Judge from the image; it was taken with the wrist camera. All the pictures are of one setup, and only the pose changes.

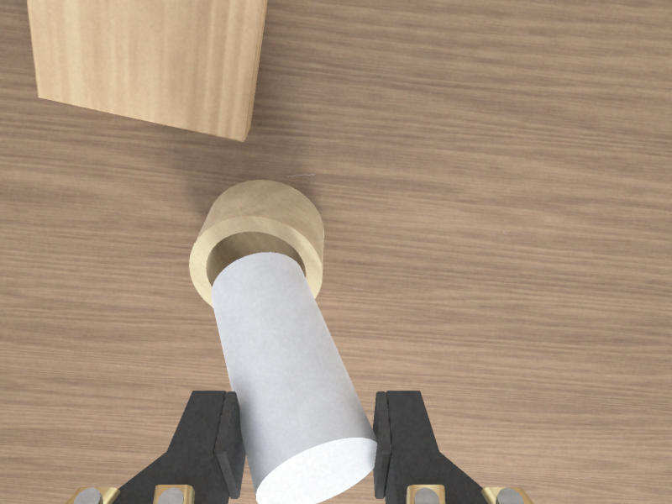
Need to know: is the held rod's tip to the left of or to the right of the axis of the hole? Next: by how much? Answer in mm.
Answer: Right, 1.8 mm
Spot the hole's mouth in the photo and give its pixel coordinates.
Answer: (256, 274)
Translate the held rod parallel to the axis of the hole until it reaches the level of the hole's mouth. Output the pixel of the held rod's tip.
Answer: (262, 271)

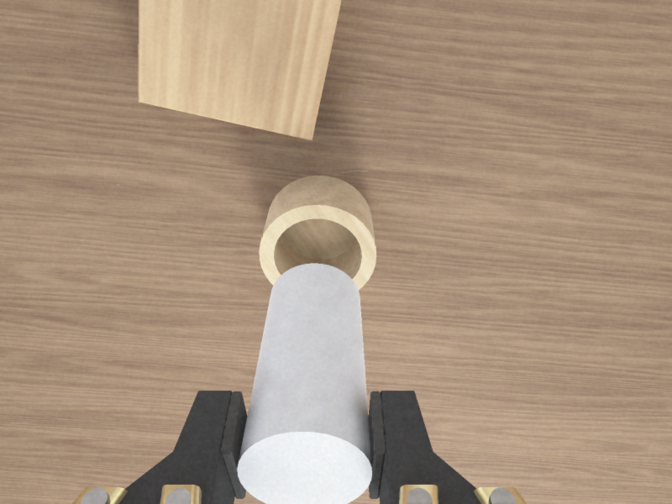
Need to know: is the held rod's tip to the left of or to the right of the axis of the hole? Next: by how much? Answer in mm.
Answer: 0.0 mm
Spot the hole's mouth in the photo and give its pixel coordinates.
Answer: (317, 257)
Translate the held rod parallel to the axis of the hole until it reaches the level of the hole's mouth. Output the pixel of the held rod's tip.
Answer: (317, 257)
